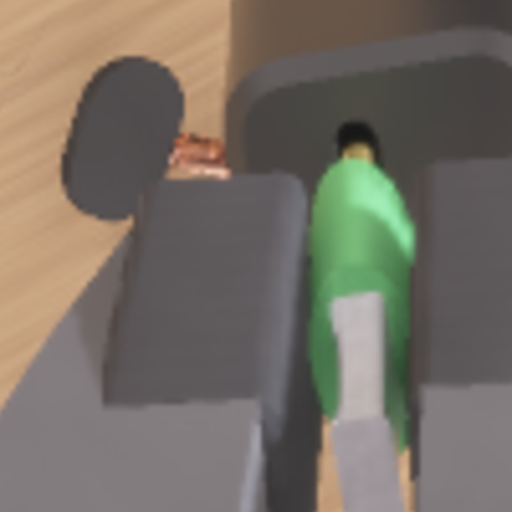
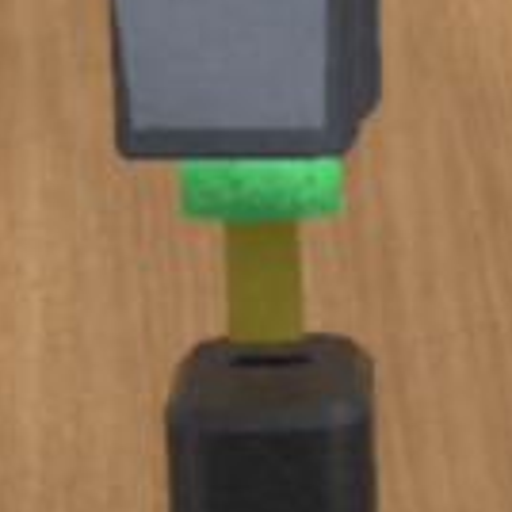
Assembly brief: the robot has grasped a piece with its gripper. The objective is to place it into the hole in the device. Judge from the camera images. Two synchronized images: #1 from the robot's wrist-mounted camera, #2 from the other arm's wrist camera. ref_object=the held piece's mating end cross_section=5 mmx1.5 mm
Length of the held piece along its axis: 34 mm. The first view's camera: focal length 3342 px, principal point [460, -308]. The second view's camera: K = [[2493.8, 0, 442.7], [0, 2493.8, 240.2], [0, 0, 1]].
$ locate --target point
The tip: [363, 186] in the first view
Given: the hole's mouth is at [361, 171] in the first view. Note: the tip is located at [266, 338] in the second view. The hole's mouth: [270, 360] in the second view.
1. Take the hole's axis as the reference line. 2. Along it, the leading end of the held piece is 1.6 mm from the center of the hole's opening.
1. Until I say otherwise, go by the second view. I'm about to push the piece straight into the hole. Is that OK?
Yes. It's lined up and straight, so slide it straight in.
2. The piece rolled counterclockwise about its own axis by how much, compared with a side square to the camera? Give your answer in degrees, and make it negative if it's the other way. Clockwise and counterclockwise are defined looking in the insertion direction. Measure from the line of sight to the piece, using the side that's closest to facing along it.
-3.6
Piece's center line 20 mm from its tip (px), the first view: [367, 350]
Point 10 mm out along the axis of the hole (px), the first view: [363, 246]
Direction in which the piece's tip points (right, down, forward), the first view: [-0.04, -0.25, 0.97]
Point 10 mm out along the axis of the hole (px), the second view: [264, 212]
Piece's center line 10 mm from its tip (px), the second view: [259, 189]
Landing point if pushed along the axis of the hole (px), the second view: [267, 360]
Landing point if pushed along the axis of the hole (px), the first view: [362, 175]
